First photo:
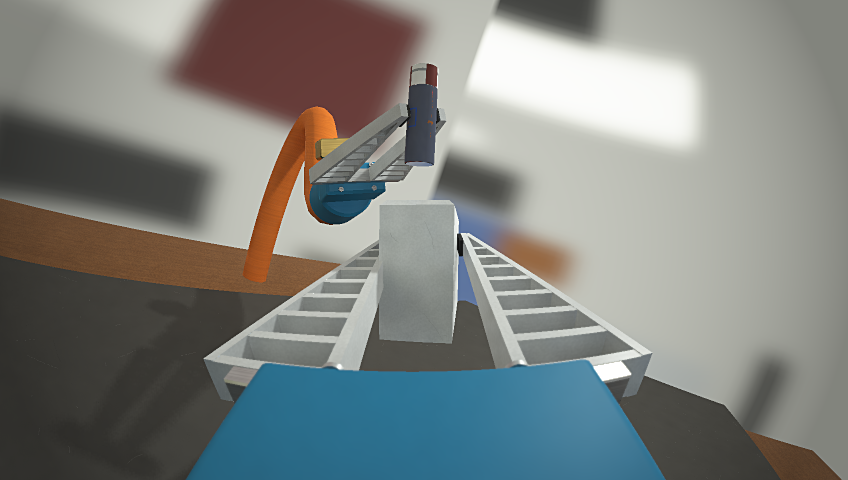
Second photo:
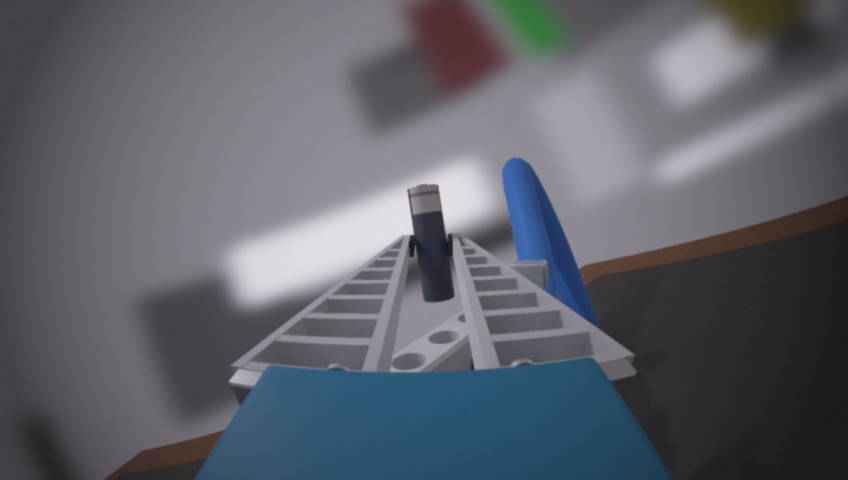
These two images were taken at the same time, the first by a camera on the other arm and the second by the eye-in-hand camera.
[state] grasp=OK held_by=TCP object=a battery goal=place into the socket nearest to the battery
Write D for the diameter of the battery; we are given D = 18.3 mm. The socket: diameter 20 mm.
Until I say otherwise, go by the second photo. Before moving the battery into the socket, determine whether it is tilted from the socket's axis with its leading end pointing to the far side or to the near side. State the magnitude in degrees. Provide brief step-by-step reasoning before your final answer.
If it were straight, the battery would be seen about 72° from end-on
It's seen about 77° from end-on
Its tail end leans 77 - 72 = 5° to the far side, so its leading end points to the near side
Answer: 5° to the near side
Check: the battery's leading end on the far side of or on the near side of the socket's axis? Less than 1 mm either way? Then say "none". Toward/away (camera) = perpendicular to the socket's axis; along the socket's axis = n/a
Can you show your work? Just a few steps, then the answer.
The second photo: leading end at [439, 298], socket at [444, 336]
The first photo: leading end at [419, 164], socket at [428, 210]
Let g be the gap along the axis, d the offset away from the second photo's camera, and s the offset to the right in the second photo
s ≈ 0.5 mm
In the second photo it looks 22.2 mm out along the axis: 0.91 g + 0.42 d = 22.2
In the first photo it looks -6.0 mm across the axis (right is positive): 0.55 d - 0.83 s = -6.0
Solving: g = 29.1 mm, d = -10.2 mm
Answer: near side
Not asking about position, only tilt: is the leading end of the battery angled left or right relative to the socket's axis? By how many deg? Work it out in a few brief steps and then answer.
Leading end at [439, 298]
50 mm back along its center line: [426, 212]
If it were straight, that would be at [425, 212]
The difference has a component of 0.9 px right
At about 1.78 px/mm, that's 0.9 / 1.78 = 0.5 mm
Its tail end leans asin(0.5 / 50) = 1° that way, so its leading end points left
Answer: 1° left
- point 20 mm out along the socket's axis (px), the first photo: [428, 176]
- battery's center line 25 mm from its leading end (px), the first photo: [421, 125]
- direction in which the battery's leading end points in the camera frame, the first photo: [-0.05, 1.00, 0.07]
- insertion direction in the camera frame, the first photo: [-0.01, 1.00, 0.00]
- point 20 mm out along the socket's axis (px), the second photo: [439, 307]
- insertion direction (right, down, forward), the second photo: [0.16, 0.98, 0.13]
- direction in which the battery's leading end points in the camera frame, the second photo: [0.15, 0.99, 0.04]
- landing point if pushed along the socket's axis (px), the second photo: [446, 343]
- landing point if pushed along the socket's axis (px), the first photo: [418, 211]
